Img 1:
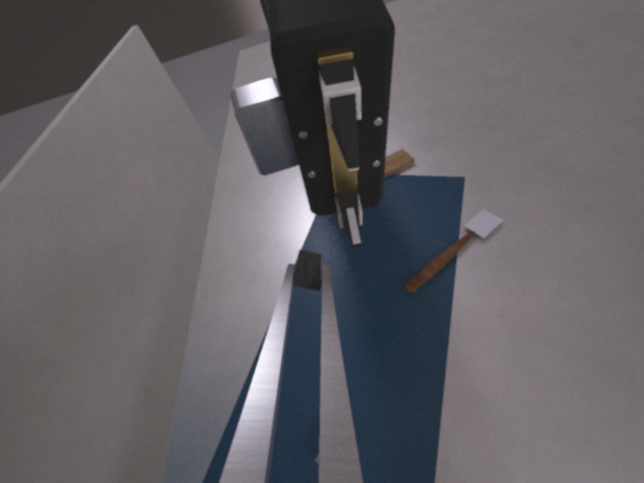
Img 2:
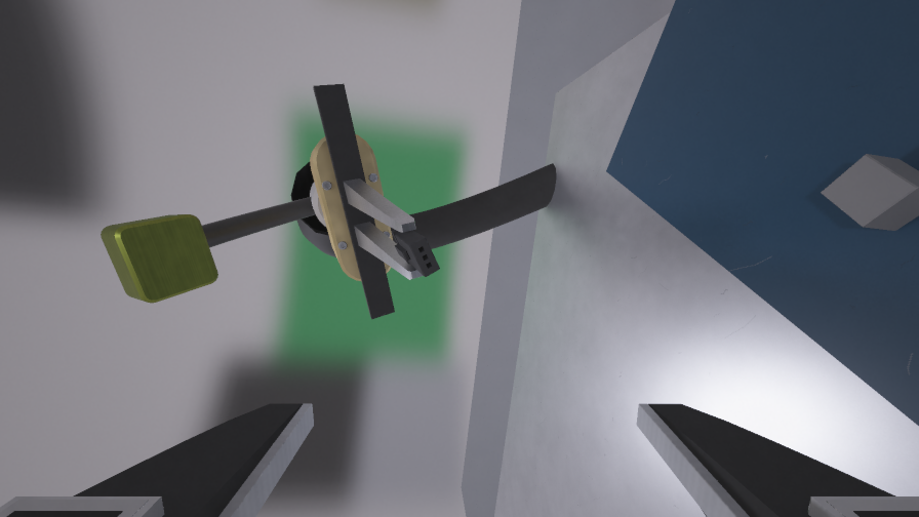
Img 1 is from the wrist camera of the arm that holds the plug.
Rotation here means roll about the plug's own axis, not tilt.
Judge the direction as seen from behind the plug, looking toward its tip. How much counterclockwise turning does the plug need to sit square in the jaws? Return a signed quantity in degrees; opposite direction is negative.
15
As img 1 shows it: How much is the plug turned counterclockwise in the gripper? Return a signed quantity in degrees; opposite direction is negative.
-15
